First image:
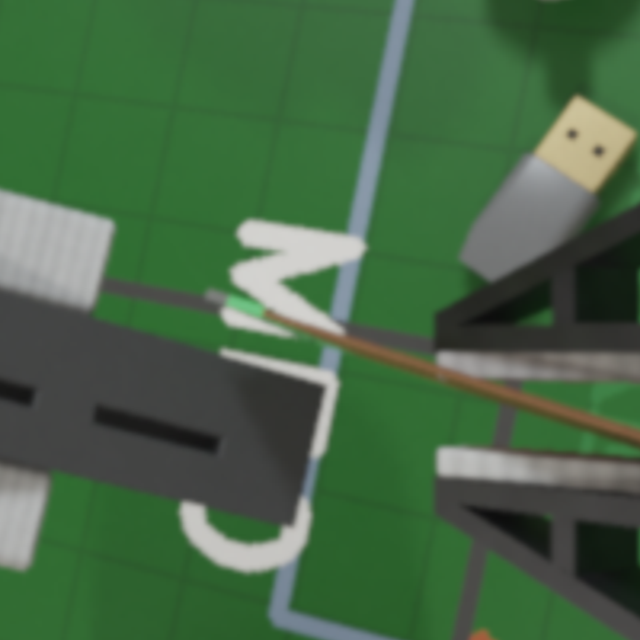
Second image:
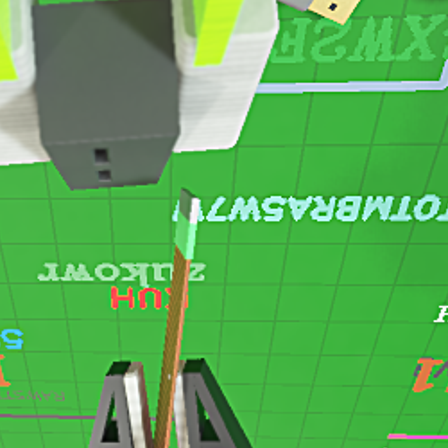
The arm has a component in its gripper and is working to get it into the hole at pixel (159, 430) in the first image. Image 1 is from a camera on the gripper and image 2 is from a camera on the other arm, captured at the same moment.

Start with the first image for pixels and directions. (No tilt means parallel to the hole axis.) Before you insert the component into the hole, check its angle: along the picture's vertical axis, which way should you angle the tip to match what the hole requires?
Down
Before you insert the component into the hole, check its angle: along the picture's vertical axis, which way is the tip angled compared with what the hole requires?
Up
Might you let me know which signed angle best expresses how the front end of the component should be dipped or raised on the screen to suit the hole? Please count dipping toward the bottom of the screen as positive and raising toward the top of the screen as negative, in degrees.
+12°
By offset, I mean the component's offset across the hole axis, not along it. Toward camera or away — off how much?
9.1 mm away from the camera.
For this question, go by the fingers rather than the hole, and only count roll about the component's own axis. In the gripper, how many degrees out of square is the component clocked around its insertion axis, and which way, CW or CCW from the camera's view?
17° CW
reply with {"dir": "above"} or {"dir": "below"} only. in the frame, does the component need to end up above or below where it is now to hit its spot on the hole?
{"dir": "below"}
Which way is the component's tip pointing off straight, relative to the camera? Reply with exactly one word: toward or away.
toward
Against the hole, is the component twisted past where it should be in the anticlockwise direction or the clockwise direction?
clockwise
